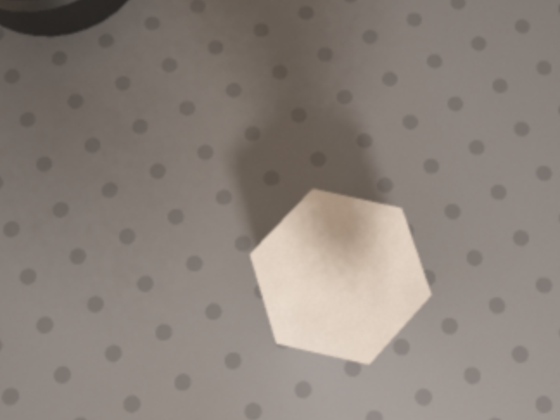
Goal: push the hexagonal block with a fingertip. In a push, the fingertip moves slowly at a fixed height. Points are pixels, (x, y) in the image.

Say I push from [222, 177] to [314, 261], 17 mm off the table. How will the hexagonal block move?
It slides along with almost no turn.
